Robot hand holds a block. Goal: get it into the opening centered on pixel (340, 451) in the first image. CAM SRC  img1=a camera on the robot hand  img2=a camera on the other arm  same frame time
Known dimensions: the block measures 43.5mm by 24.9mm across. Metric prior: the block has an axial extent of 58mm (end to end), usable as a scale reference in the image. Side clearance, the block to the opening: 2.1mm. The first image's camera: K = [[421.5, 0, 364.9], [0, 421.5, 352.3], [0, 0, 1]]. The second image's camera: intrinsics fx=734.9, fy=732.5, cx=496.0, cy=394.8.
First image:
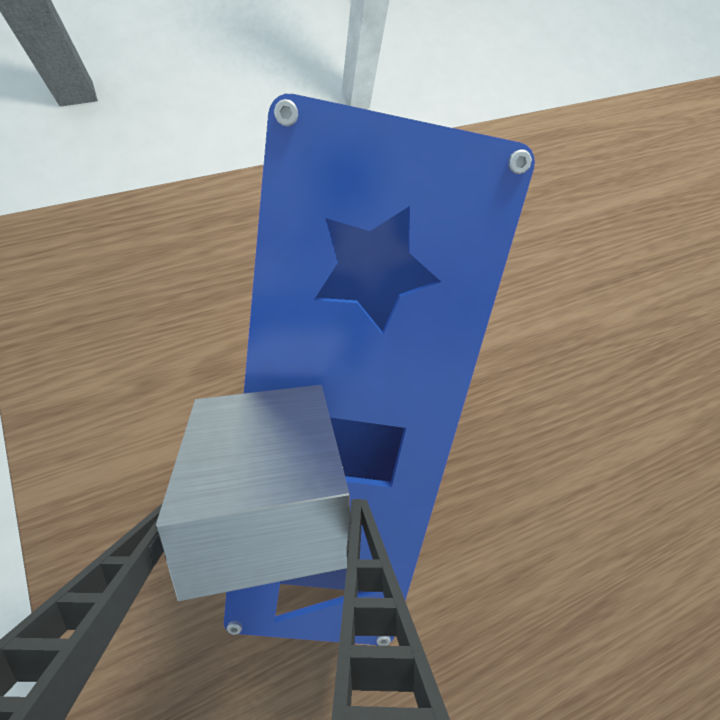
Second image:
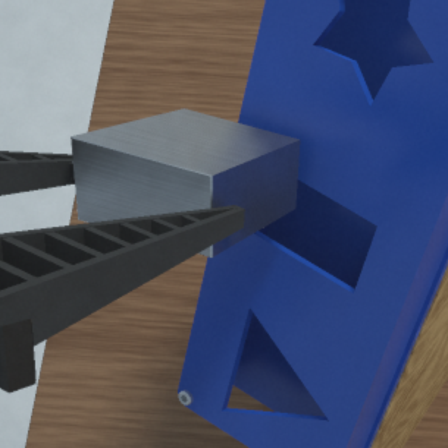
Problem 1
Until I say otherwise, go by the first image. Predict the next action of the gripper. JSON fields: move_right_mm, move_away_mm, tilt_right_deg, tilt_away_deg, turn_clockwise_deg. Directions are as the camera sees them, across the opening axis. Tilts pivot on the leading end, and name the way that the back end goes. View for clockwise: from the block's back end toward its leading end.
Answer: {"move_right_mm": 30.5, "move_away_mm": 12.8, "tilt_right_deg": -10, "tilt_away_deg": 0, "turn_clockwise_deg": 12}

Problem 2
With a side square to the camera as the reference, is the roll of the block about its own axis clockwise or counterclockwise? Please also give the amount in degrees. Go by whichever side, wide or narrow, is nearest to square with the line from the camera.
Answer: 7 degrees counterclockwise
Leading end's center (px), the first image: [264, 421]
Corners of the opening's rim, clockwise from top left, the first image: [284, 411], [406, 427], [391, 487], [277, 473]
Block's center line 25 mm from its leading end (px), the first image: [263, 464]
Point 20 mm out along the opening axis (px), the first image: [340, 483]
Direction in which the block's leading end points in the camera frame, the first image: [-0.21, -0.39, 0.90]
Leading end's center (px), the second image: [241, 159]
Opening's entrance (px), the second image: [312, 229]
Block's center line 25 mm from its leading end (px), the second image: [203, 174]
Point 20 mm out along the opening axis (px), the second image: [279, 240]
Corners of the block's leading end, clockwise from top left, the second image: [184, 108], [300, 139], [296, 208], [185, 177]
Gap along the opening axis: 7.1 mm
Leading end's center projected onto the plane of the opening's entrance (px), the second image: [253, 157]
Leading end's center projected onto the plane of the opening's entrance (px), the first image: [267, 411]

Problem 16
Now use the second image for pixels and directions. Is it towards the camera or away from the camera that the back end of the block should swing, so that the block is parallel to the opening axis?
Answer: Away

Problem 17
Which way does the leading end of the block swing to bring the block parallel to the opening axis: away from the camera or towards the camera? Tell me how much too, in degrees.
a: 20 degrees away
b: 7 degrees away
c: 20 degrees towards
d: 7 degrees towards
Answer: d

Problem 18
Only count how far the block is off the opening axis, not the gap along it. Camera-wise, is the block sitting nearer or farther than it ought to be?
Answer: farther
